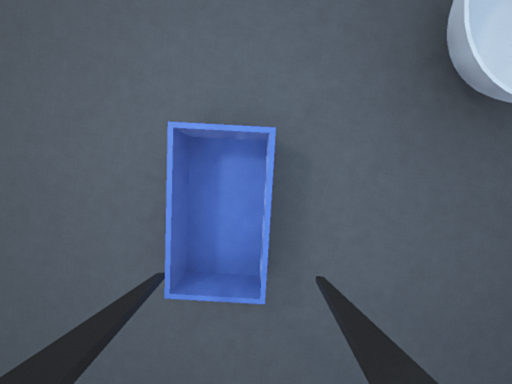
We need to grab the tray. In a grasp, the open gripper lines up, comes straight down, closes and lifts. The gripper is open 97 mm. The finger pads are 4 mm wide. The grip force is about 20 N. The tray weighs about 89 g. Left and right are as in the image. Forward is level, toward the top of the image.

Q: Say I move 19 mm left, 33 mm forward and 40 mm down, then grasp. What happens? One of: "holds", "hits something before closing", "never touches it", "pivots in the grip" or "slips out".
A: holds

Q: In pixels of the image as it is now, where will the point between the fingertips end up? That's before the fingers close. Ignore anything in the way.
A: (221, 214)
